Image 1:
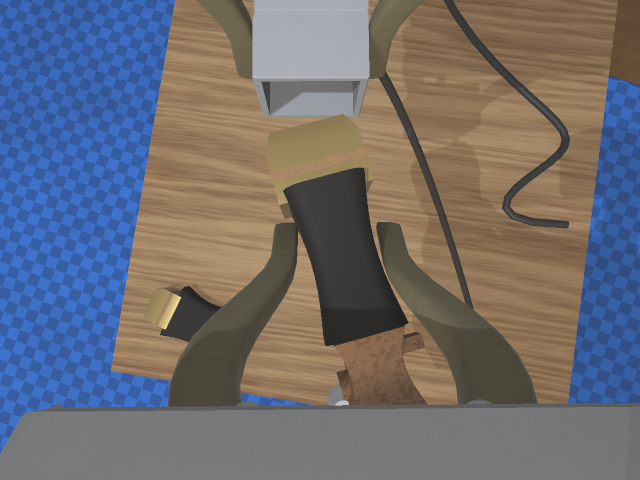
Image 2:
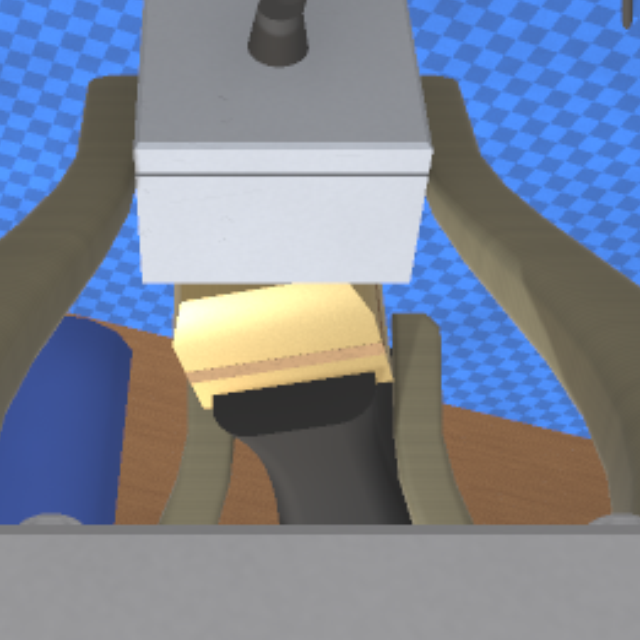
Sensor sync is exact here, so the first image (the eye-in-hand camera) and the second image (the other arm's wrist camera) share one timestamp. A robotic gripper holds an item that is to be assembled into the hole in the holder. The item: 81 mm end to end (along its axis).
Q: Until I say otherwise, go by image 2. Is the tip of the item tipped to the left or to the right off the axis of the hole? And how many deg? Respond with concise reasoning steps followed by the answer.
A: Tip at (259, 225)
50 mm back along its center line: (331, 419)
If it were straight, that would be at (251, 424)
The difference has a component of 79.7 px to the right
At about 6.15 px/mm, that's 79.7 / 6.15 = 13.0 mm
Its tail end leans asin(13.0 / 50) = 15° that way, so its tip points to the left
Answer: 15° left
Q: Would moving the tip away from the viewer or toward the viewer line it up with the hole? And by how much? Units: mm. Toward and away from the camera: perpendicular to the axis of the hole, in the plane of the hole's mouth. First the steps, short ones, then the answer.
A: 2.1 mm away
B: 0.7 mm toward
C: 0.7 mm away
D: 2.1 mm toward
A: Image 2: tip at (259, 225), hole at (271, 186)
Image 1: tip at (307, 135), hole at (311, 99)
Let g be the gap along the axis, d the offset away from image 2's camera, and s the offset to the right in image 2
s ≈ -1.4 mm
In image 2 it looks 5.3 mm out along the axis: 0.67 g - 0.74 d = 5.3
In image 1 it looks 10.3 mm out along the axis: 0.93 g + 0.36 d - 0.02 s = 10.3
Solving: g = 10.2 mm, d = 2.1 mm
Answer: D
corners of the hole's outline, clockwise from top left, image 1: (261, 81), (360, 81), (353, 115), (269, 115)
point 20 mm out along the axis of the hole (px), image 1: (311, 164)
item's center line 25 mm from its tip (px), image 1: (329, 213)
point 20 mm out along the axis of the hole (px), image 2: (267, 283)
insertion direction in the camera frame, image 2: [0.00, -0.72, -0.70]
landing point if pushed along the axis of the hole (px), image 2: (260, 174)
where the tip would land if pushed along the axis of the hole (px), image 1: (307, 102)
